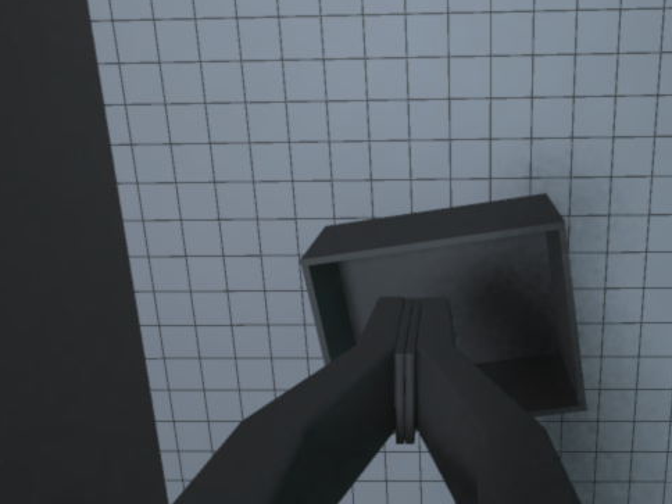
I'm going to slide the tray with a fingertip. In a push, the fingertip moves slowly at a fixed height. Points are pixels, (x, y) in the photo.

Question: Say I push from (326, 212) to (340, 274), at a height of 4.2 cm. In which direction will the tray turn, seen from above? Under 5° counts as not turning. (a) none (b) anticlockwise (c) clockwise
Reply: b

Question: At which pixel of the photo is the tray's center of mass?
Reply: (448, 306)

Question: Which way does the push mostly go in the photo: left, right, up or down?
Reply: down
